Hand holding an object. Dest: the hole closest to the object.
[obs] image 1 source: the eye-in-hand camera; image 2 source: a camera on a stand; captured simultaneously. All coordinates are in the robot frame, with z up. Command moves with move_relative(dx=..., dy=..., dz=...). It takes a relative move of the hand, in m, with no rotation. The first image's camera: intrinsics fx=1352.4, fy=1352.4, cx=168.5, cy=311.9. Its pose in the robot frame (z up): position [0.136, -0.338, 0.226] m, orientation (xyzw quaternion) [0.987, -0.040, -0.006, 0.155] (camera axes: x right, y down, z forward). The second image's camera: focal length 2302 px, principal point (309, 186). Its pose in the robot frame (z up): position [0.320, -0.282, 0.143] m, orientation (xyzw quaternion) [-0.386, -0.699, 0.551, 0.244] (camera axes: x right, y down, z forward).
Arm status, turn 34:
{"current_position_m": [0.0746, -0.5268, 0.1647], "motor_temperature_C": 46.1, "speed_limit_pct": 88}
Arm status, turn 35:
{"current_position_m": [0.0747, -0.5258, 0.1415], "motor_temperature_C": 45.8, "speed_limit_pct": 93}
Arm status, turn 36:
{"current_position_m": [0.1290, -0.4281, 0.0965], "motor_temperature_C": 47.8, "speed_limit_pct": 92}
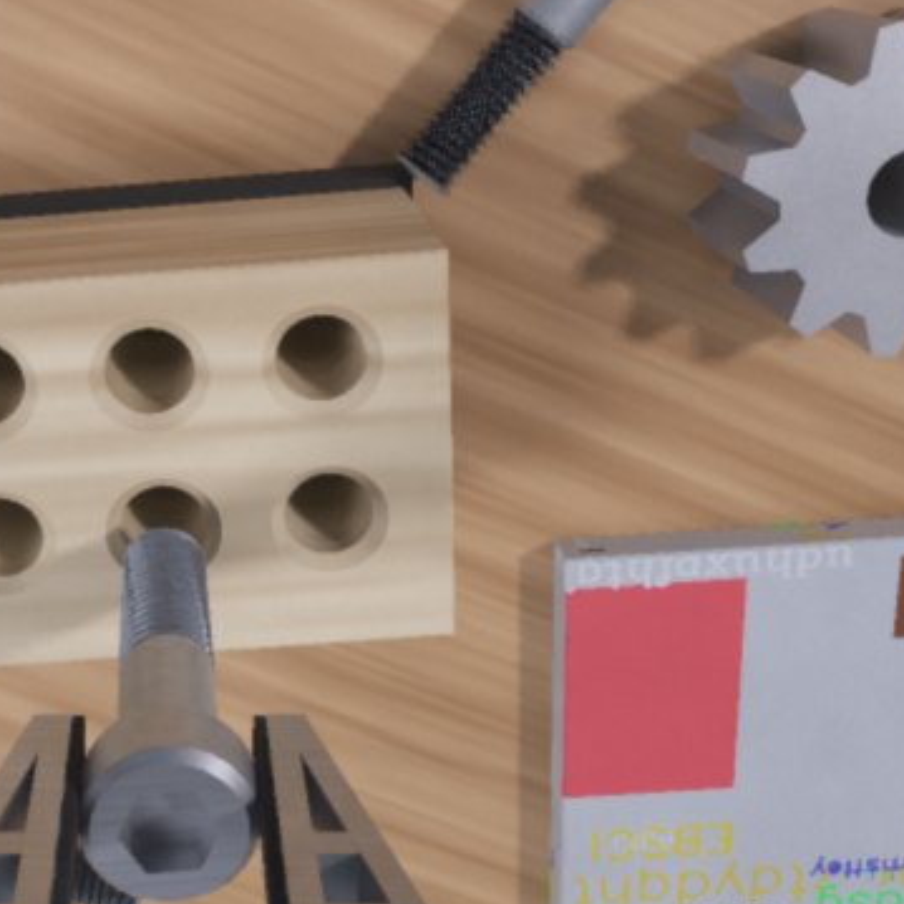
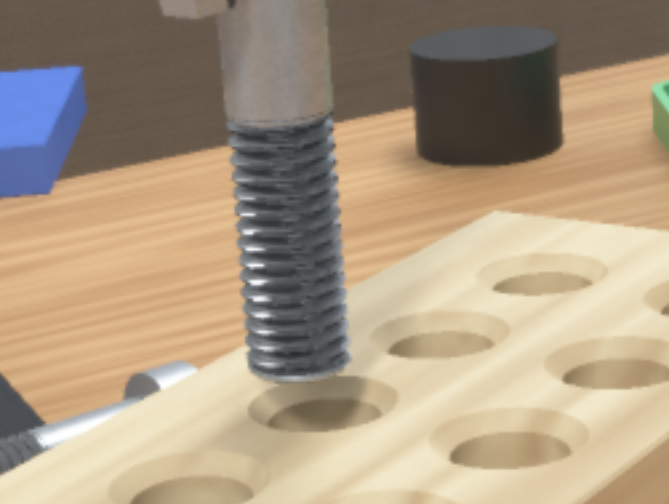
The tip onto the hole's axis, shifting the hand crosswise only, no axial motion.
move_relative(dx=0.0002, dy=0.0030, dz=0.0000)
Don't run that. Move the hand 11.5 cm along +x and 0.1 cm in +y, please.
move_relative(dx=0.1150, dy=0.0010, dz=0.0000)
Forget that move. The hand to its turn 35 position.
move_relative(dx=-0.0543, dy=-0.0977, dz=0.0450)
